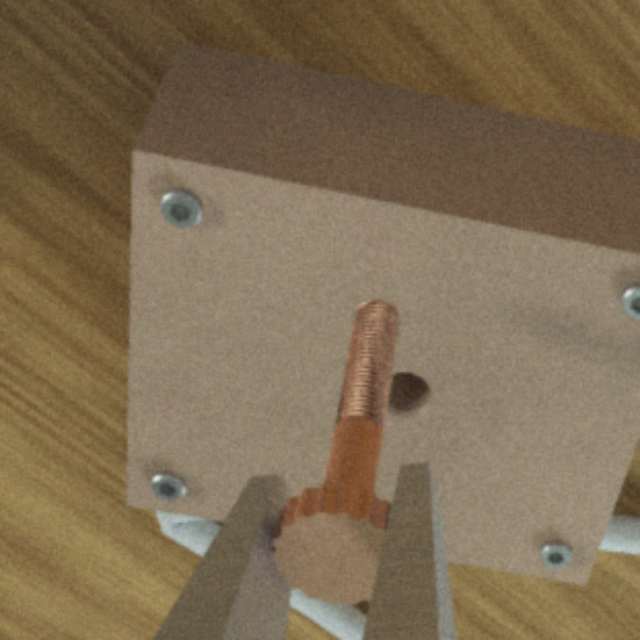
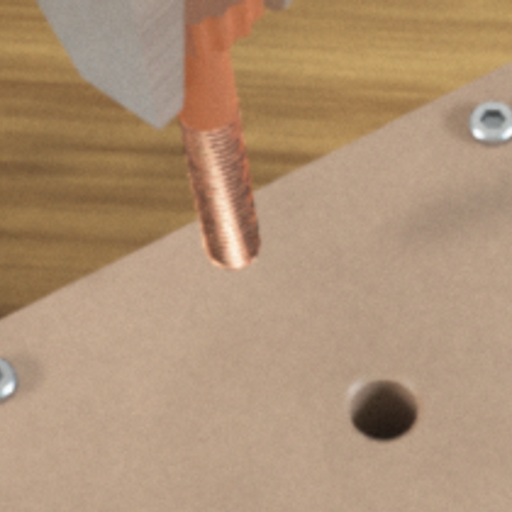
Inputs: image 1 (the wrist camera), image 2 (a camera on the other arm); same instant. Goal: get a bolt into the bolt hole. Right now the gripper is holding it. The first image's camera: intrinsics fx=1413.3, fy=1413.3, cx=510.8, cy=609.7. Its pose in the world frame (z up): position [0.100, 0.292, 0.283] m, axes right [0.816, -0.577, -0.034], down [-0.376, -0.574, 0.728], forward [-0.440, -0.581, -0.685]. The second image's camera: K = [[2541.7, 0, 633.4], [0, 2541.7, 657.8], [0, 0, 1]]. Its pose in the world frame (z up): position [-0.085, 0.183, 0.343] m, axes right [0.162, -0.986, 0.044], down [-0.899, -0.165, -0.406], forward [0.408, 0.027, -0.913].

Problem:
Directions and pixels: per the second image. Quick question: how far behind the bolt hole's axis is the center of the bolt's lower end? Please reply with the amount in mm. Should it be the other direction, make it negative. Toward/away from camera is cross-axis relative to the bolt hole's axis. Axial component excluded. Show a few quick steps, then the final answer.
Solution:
The second image: tip at [232, 246], bolt hole at [383, 406]
The first image: tip at [378, 316], bolt hole at [405, 394]
Let g be the gap along the axis, d the offset away from the second image's camera, and s the offset to the right in the second image
s ≈ -11.1 mm
In the second image it looks 14.9 mm out along the axis: 0.5 g + 0.87 d + 0.04 s = 14.9
In the first image it looks -7.9 mm out along the axis: 0.62 g - 0.7 d + 0.35 s = -7.9
Solving: g = 8.1 mm, d = 13.0 mm
Answer: 13.0
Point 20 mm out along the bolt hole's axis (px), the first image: [390, 505]
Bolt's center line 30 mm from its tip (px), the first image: [347, 501]
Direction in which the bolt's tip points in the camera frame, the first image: [0.03, -0.73, 0.69]
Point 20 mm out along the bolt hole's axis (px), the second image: [371, 284]
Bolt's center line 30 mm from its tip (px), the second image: [193, 28]
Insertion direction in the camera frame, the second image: [-0.04, 0.41, 0.91]
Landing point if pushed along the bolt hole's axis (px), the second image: [241, 296]
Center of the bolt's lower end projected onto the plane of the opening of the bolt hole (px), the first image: [385, 275]
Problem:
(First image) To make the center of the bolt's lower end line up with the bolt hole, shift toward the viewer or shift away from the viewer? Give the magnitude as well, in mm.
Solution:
Away, 16.5 mm
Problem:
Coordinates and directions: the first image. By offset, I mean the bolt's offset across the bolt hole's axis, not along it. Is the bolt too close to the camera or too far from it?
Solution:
Too close
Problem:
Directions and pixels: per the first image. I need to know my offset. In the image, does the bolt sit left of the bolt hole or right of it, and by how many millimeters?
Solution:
Left of it, 4.4 mm
